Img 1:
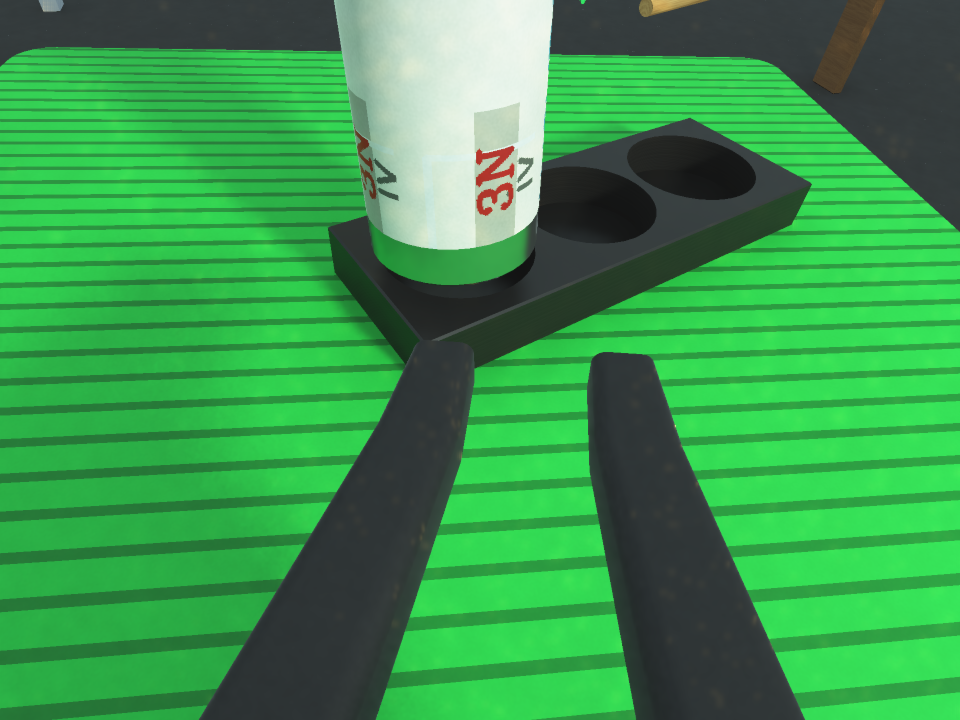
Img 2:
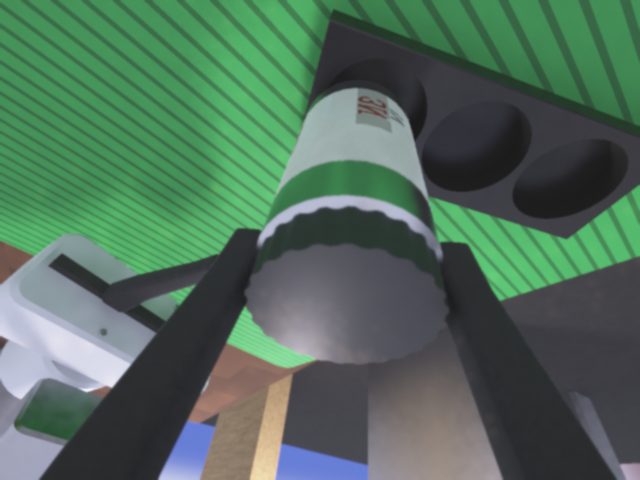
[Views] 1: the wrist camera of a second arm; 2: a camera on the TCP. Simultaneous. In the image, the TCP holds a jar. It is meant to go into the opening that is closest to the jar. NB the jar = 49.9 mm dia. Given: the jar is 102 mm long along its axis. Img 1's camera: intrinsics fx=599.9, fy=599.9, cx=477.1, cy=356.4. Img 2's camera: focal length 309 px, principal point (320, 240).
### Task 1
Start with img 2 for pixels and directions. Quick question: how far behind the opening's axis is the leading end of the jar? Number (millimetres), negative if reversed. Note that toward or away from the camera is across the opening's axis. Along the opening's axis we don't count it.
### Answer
4.5
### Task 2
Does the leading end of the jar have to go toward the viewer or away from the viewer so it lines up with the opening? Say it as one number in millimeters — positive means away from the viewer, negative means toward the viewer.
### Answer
-4.5
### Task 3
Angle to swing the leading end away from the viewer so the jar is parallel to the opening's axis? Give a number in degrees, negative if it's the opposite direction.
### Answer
-4
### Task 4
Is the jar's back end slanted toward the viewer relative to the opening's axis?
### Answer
Yes
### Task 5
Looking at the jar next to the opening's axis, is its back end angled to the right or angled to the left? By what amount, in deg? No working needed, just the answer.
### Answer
0°
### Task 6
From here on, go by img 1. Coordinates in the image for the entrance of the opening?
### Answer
(457, 246)
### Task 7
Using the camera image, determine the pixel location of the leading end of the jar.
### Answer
(454, 240)
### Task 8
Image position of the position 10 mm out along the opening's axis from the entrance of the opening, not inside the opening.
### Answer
(458, 220)
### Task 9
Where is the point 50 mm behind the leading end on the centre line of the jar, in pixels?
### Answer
(447, 68)
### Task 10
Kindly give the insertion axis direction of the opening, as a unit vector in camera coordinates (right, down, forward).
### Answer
[-0.05, 0.69, 0.72]
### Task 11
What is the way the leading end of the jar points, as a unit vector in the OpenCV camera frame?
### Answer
[0.01, 0.72, 0.69]
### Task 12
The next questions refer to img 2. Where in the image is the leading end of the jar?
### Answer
(355, 135)
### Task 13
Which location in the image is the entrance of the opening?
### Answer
(372, 117)
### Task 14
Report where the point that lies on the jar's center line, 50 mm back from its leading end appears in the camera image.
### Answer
(351, 193)
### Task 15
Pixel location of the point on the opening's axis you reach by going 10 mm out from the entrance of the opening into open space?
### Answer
(372, 126)
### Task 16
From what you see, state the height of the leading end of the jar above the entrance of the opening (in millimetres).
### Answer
8.9 mm
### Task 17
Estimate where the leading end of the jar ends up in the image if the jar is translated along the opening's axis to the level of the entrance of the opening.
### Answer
(355, 126)
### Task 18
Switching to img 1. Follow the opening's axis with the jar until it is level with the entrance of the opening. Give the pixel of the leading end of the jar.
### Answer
(453, 264)
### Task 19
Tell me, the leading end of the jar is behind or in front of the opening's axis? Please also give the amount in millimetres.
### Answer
In front, 9.1 mm
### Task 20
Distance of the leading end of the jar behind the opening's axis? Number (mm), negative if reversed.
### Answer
-9.1
